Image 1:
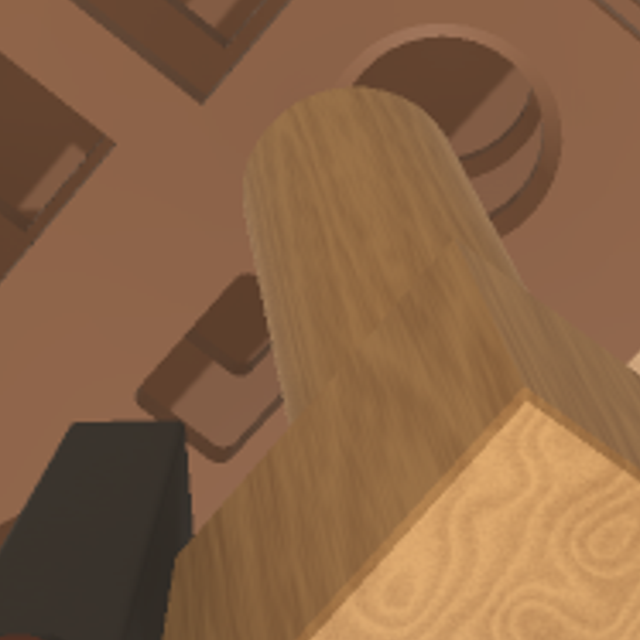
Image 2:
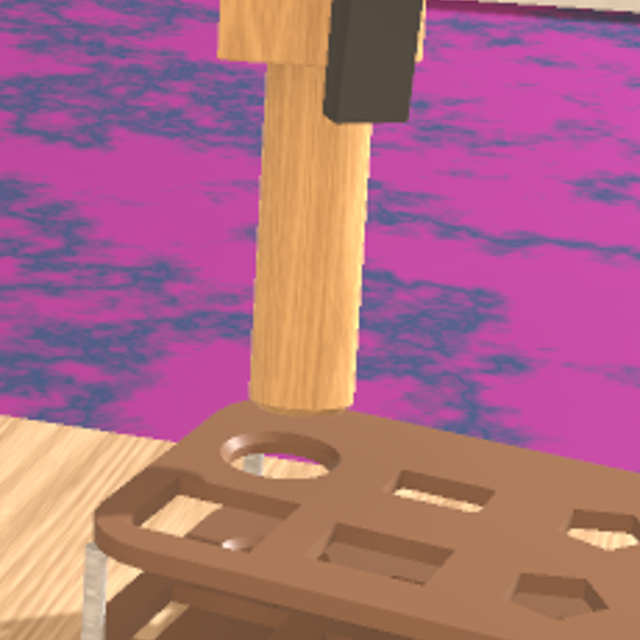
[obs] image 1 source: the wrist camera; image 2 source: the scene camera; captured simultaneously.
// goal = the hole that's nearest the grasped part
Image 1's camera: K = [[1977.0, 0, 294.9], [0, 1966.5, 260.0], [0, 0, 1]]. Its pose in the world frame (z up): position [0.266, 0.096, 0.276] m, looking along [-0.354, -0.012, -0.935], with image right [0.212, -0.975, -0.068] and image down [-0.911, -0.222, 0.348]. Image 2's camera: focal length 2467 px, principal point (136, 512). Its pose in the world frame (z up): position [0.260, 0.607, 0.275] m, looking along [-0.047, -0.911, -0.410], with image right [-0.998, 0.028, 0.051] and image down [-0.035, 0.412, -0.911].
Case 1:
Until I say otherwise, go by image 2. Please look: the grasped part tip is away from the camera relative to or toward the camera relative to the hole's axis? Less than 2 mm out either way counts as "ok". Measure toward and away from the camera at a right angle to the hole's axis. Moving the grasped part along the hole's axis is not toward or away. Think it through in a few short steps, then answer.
Image 2: leading end at (300, 407), hole at (280, 454)
Image 1: leading end at (348, 184), hole at (440, 140)
Let g be the gap along the axis, d the offset away from image 2's camera, and s the offset to the right in image 2
s ≈ 3.6 mm
In image 2 it looks 11.1 mm out along the axis: 0.92 g + 0.38 d = 11.1
In image 1 it looks -10.1 mm across the axis (right is positive): 0.94 d - 0.35 s = -10.1
Solving: g = 15.9 mm, d = -9.4 mm
Answer: Toward
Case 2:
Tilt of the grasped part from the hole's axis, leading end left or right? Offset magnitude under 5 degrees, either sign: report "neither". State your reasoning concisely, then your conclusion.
Leading end at (300, 407)
50 mm back along its center line: (313, 186)
If it were straight, that would be at (318, 194)
The difference has a component of 5.4 px left
At about 4.56 px/mm, that's 5.4 / 4.56 = 1.2 mm
Its tail end leans asin(1.2 / 50) = 1° that way, so its leading end points right
Answer: neither
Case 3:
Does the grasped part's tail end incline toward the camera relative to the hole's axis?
No
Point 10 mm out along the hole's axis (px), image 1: (441, 166)
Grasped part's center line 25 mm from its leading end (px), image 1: (380, 271)
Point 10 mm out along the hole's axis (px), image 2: (283, 414)
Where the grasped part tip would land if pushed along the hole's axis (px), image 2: (295, 471)
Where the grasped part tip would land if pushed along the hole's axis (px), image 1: (354, 142)
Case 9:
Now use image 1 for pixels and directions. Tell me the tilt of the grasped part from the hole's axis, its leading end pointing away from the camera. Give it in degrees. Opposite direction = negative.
-1
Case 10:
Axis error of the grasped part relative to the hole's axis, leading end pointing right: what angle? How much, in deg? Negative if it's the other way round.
-10
